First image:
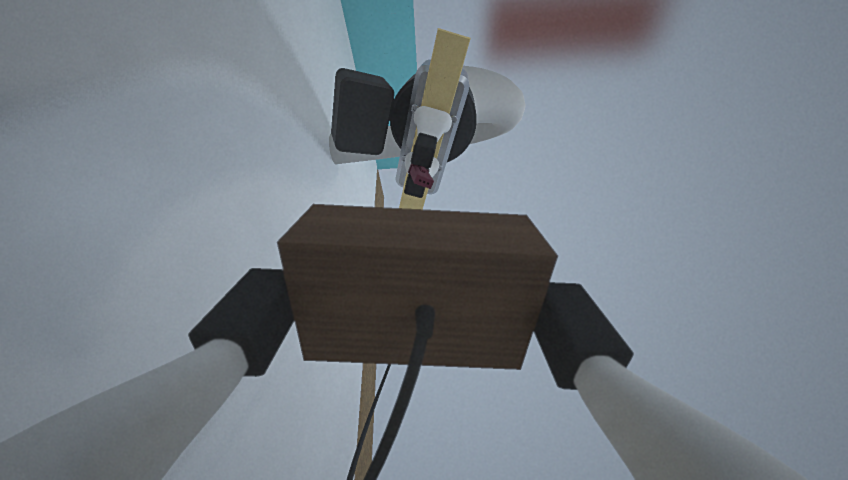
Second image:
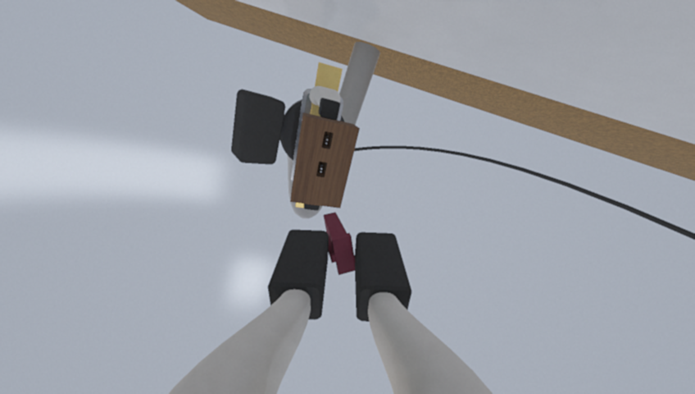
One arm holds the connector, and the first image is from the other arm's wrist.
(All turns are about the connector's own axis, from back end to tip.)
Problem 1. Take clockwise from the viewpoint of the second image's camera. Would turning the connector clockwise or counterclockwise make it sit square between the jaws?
clockwise

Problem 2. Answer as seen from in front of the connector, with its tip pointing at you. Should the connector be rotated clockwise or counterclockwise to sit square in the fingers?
counterclockwise

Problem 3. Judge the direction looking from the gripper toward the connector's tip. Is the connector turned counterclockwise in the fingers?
yes
